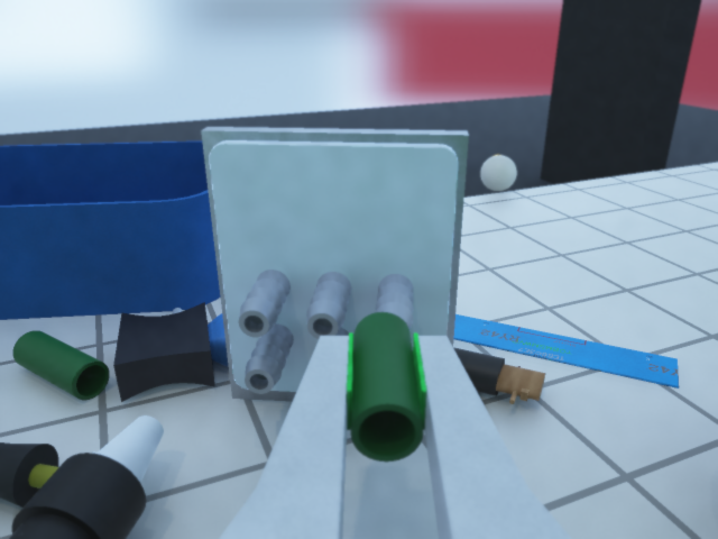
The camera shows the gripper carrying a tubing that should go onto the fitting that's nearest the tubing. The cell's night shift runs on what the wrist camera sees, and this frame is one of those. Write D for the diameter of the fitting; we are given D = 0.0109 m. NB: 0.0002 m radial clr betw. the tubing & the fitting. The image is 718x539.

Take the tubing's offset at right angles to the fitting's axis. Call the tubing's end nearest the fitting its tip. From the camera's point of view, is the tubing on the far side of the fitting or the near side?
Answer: The near side
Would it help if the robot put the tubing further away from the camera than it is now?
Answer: Yes
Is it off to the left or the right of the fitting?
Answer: left
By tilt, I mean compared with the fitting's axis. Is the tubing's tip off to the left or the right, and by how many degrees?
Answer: The left, 5°
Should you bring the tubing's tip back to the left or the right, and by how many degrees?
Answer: The right, 5°
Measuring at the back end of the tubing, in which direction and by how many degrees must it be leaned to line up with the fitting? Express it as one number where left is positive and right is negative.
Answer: +5°
